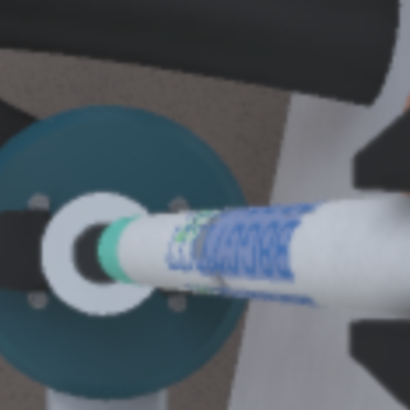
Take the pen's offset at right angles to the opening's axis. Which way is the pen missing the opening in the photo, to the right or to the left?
It's missing it to the right.
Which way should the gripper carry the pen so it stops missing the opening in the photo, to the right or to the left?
It should carry it to the left.
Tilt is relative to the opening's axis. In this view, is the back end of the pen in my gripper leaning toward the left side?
No
